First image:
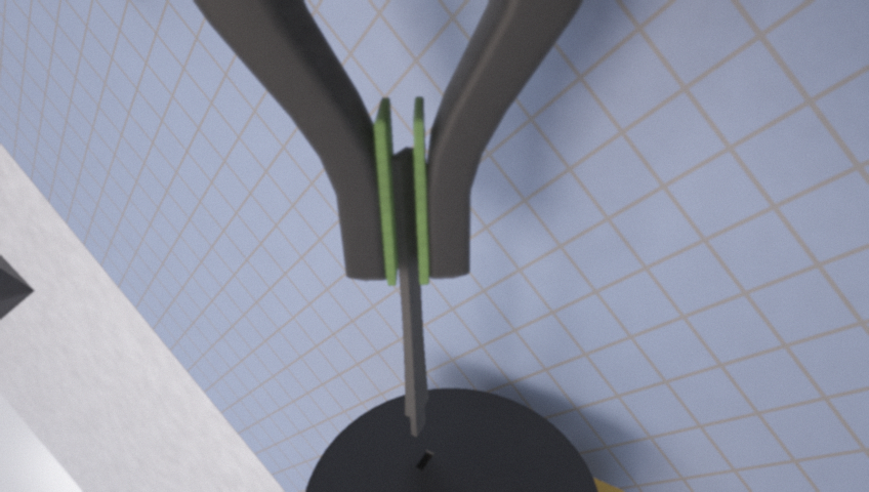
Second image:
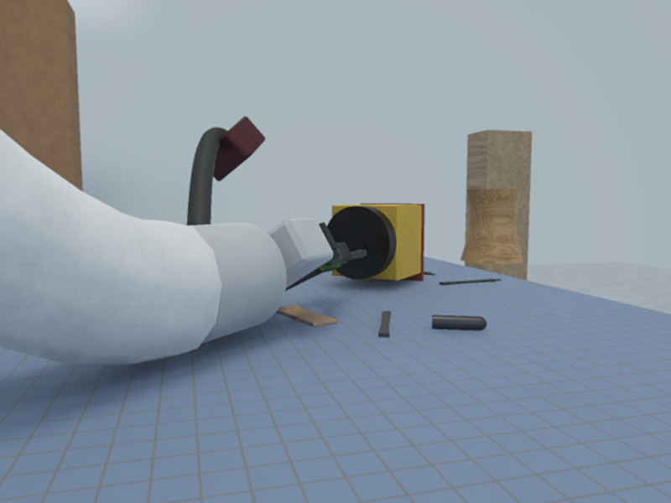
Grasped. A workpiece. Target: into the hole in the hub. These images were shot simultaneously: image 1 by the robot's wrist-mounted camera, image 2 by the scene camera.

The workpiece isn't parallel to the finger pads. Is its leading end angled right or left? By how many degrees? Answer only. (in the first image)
0°
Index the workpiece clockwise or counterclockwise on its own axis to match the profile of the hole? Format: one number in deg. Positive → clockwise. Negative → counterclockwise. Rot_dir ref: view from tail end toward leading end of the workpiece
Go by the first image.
5
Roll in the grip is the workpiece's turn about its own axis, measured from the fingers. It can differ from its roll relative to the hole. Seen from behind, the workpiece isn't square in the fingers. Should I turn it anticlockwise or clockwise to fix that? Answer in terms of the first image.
anticlockwise
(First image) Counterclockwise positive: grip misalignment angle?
-27°
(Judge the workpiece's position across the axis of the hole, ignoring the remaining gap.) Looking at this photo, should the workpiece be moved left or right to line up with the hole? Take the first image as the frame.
It should be moved right.
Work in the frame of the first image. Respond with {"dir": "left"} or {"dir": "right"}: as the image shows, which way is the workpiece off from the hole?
{"dir": "left"}
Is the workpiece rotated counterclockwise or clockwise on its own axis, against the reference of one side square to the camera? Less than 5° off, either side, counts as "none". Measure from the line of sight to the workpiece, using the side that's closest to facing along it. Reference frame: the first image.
clockwise
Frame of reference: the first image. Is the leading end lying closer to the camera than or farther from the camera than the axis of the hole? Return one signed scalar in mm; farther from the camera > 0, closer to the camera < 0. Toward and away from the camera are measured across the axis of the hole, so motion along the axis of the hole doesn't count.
4
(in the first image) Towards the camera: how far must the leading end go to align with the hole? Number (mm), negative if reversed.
4
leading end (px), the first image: (418, 429)
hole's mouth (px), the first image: (424, 459)
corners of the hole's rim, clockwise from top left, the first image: (426, 450), (433, 454), (422, 469), (415, 465)
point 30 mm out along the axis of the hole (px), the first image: (419, 364)
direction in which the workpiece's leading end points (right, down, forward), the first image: [0.02, 0.87, 0.50]
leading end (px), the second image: (365, 252)
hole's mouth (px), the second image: (365, 249)
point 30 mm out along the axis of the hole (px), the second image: (350, 251)
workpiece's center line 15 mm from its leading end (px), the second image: (358, 254)
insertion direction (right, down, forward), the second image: [0.48, -0.08, 0.87]
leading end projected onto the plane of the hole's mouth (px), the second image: (368, 252)
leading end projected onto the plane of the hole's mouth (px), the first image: (419, 446)
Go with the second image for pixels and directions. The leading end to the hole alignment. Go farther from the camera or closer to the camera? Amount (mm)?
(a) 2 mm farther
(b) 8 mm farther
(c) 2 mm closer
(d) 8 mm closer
a
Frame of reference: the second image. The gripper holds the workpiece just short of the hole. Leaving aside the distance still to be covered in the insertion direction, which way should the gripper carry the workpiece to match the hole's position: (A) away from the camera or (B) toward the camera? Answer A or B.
A
